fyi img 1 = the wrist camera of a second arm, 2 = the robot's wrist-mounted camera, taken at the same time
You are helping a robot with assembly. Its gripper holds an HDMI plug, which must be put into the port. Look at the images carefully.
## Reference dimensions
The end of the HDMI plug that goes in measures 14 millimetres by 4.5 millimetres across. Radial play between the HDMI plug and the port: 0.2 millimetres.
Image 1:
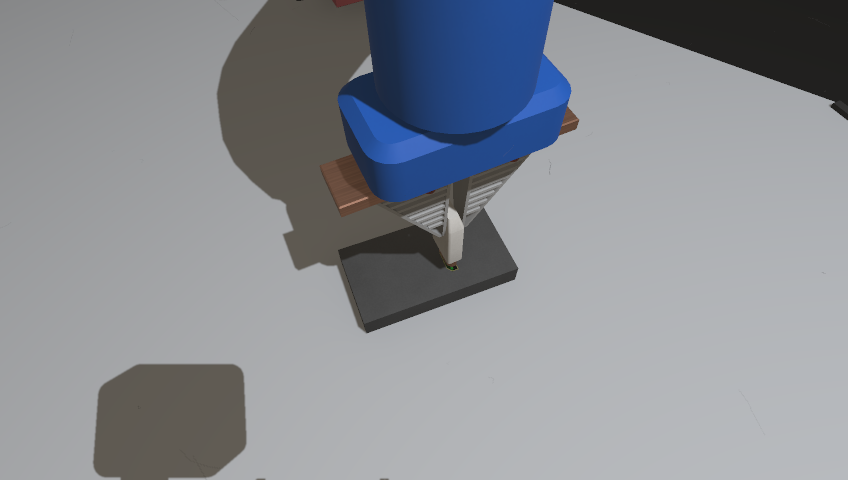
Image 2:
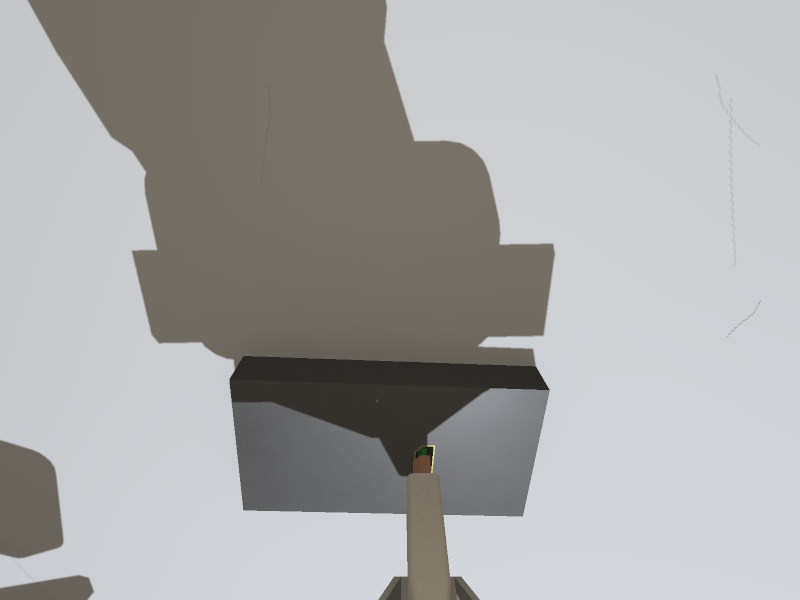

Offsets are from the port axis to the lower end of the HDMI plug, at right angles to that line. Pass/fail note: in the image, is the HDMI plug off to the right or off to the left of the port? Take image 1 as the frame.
Off to the left
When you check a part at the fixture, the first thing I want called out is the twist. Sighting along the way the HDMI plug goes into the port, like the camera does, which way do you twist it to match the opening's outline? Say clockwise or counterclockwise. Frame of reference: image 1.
clockwise
